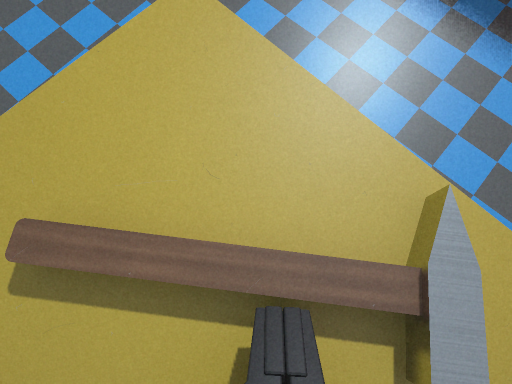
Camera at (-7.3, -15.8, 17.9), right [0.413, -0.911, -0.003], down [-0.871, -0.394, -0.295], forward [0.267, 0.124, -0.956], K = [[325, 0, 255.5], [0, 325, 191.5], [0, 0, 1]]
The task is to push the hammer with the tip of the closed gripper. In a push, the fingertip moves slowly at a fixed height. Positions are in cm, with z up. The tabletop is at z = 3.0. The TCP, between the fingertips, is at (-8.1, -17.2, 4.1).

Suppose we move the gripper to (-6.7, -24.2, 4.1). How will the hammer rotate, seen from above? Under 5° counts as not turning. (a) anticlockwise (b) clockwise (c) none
a

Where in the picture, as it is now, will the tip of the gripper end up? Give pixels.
(465, 371)

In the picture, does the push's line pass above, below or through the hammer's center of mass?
Below it

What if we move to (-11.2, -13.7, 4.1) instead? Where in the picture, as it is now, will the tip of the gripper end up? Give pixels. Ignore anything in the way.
(164, 363)

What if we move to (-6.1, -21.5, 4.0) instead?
(399, 325)

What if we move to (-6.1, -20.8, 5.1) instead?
(393, 319)
